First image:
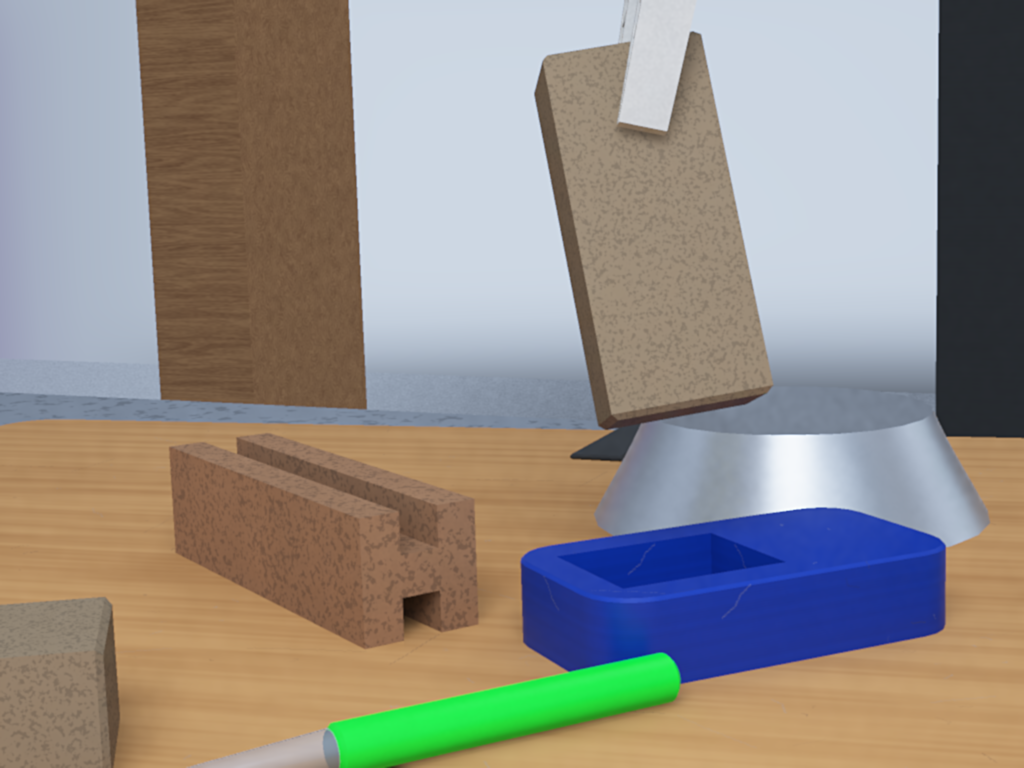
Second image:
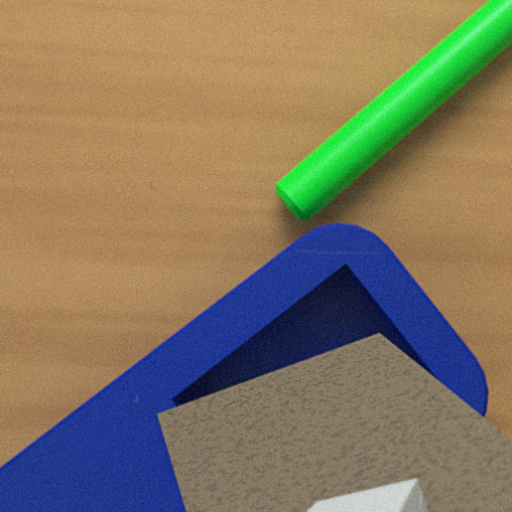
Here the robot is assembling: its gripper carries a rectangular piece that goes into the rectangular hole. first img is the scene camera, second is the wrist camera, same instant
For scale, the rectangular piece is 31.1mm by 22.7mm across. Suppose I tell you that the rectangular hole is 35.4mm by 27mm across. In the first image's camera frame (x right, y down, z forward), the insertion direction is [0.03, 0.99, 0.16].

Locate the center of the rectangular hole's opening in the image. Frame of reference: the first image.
(669, 559)
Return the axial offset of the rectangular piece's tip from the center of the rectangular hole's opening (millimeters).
28 mm
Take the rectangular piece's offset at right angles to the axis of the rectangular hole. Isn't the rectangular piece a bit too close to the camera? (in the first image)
No
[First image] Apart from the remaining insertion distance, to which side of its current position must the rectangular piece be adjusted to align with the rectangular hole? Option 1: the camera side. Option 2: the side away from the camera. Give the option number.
1
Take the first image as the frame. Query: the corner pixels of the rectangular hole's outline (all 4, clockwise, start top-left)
(556, 556), (710, 532), (786, 562), (623, 588)
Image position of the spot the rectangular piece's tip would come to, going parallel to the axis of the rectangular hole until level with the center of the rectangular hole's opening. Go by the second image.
(294, 425)
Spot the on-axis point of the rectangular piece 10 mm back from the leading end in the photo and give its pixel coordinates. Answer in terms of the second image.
(309, 470)
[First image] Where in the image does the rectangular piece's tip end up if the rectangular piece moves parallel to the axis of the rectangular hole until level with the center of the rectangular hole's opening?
(686, 553)
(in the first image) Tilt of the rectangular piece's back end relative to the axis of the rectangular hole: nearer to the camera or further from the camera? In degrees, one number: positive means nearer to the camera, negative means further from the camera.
-14.2
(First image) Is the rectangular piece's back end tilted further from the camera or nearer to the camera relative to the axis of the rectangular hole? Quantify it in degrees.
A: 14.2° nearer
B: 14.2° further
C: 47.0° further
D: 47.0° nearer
B
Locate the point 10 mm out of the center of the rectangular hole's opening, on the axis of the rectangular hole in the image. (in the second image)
(312, 399)
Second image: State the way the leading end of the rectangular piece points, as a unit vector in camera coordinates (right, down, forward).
[-0.35, -0.12, 0.93]
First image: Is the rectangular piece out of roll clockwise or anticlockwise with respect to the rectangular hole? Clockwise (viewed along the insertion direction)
Clockwise
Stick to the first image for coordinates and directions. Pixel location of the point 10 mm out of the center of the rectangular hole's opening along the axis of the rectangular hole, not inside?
(668, 508)
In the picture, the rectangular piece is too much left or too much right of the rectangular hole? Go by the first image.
Too much right
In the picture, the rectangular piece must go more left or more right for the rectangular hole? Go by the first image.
More left
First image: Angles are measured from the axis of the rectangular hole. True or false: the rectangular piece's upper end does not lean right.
true
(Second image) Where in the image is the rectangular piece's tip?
(293, 445)
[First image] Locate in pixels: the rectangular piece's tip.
(684, 412)
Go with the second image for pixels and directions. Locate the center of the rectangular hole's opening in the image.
(311, 394)
